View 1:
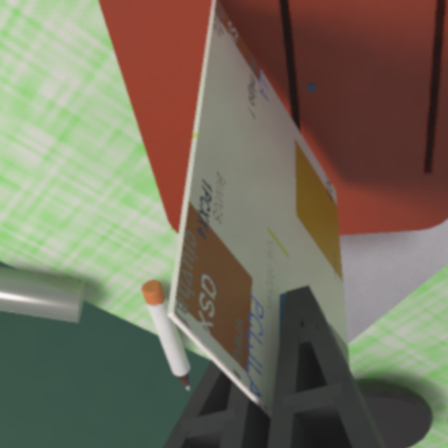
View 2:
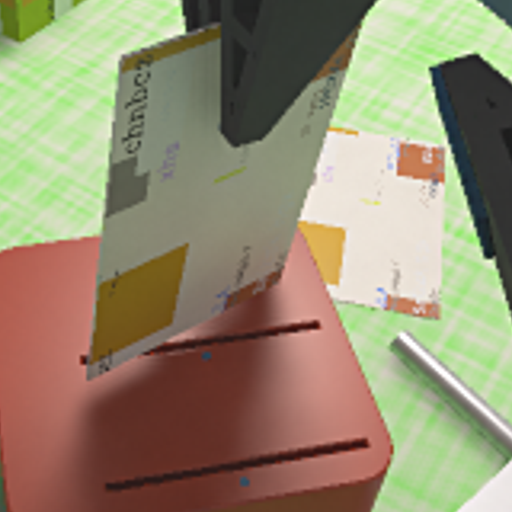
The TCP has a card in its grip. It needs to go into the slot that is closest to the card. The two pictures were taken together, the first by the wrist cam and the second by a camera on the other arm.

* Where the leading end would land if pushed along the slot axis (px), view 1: (281, 99)
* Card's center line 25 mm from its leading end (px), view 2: (203, 256)
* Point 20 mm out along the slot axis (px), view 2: (208, 285)
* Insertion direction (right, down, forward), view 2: [0.00, 0.69, 0.72]
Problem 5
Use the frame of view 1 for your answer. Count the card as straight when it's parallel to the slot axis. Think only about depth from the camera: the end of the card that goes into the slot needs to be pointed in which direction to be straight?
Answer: Toward the camera
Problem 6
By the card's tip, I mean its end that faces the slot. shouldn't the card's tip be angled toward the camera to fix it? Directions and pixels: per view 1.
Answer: yes
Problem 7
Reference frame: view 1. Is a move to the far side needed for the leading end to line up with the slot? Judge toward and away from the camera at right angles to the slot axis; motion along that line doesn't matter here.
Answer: No
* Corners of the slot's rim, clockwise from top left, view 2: (83, 356), (314, 321), (317, 327), (85, 363)
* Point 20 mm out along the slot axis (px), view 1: (292, 146)
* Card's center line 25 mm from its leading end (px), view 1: (280, 172)
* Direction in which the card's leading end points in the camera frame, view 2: [-0.09, 0.68, 0.73]
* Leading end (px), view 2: (187, 328)
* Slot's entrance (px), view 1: (292, 88)
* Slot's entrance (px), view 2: (202, 342)
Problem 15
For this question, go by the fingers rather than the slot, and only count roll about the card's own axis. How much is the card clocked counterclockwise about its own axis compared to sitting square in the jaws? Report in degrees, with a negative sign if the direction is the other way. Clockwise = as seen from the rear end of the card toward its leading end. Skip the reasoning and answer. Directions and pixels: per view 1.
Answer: 7
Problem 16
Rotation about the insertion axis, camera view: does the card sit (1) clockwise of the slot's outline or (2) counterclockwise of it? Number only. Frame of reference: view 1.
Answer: 2
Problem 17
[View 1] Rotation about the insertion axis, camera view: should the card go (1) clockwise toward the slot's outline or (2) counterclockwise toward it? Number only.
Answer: 1
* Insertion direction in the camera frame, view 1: [0.01, -0.81, 0.59]
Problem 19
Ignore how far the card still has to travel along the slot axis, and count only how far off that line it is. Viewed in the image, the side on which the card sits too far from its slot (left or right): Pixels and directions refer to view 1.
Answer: Left
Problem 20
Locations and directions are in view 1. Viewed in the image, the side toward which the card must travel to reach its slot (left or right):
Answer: Right
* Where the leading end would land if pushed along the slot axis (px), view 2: (187, 333)
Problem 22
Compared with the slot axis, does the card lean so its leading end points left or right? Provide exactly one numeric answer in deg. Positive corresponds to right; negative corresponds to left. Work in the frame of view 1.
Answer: -1
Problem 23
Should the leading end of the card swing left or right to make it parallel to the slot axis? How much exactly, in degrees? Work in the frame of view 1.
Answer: Right, 1°
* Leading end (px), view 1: (281, 105)
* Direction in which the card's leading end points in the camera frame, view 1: [0.00, -0.76, 0.65]
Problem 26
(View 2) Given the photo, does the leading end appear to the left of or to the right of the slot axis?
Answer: Left
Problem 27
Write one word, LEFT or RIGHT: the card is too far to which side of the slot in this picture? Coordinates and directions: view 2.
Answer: LEFT
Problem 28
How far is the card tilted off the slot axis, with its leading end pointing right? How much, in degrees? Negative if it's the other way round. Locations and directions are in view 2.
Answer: -5
